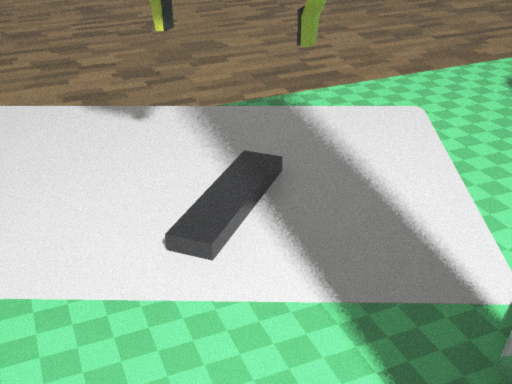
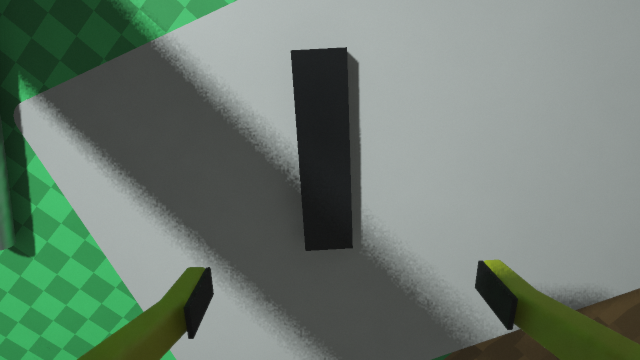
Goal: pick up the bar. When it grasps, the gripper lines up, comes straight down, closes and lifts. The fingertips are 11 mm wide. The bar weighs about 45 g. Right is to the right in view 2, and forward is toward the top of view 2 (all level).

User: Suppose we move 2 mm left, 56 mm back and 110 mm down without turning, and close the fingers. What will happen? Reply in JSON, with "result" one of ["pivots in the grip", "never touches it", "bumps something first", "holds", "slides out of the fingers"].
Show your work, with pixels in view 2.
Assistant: Open fingertips: (261, 260) and (391, 257)
Their height above the table: 5 mm
Way in: clear.
Between the pads: nothing. They close 5 mm to the side of it.
Answer: {"result": "never touches it"}
